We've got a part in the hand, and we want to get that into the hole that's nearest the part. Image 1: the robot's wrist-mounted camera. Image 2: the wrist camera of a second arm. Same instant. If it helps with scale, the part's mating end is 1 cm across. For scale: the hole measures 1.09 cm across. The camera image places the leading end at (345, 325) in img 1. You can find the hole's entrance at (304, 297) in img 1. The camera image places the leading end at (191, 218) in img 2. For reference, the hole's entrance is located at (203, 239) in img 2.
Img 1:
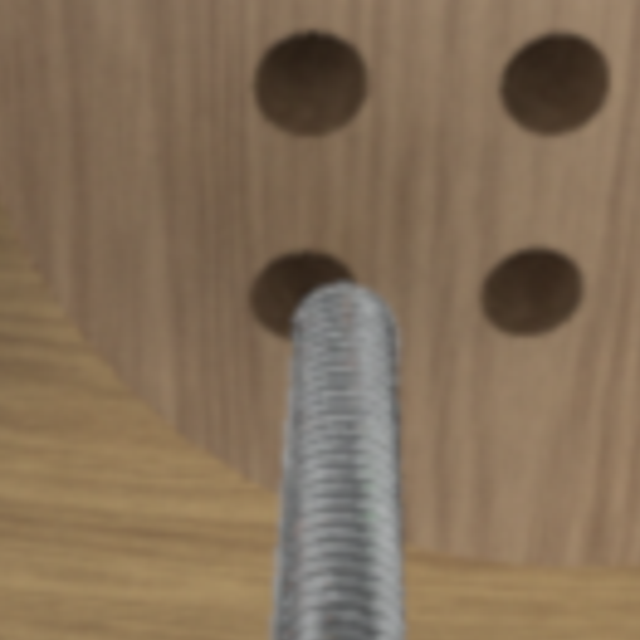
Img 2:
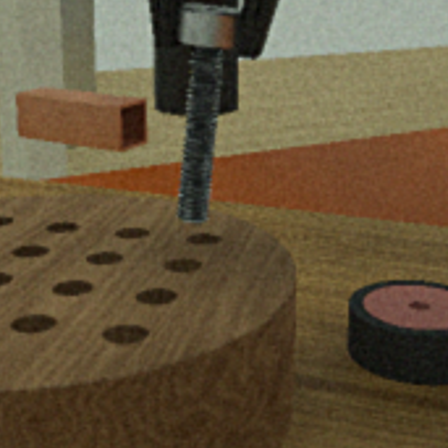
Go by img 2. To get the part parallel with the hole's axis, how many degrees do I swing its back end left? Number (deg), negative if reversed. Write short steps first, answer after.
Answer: Leading end at (191, 218)
50 mm back along its center line: (207, 55)
If it were straight, that would be at (190, 54)
The difference has a component of 16.8 px right
At about 3.45 px/mm, that's 16.8 / 3.45 = 4.9 mm
Its back end leans asin(4.9 / 50) = 6° that way, so its leading end points left
Answer: 6
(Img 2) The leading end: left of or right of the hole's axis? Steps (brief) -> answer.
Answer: Leading end at (191, 218), hole at (203, 239)
Gap along the axis ≈ 6.5 mm
Pushed straight in, it lands at (192, 239)
Its miss has a component of 11.9 px left
Scale that way ≈ 3.28 px/mm
Offset = 11.9 / 3.28 = 3.6 mm
Answer: left
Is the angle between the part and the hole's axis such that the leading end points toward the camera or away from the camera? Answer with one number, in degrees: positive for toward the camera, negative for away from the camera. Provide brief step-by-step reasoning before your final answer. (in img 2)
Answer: If it were straight, the part would be seen about 72° from end-on
It's seen about 71° from end-on
Its back end leans 72 - 71 = 1° toward the camera, so its leading end points away from the camera
Answer: -1
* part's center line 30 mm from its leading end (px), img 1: (340, 533)
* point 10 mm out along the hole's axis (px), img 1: (311, 353)
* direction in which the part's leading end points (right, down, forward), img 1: [0.02, -0.42, 0.91]
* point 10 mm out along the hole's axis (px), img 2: (203, 207)
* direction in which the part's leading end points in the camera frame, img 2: [-0.10, 0.96, 0.26]
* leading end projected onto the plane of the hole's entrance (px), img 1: (340, 289)
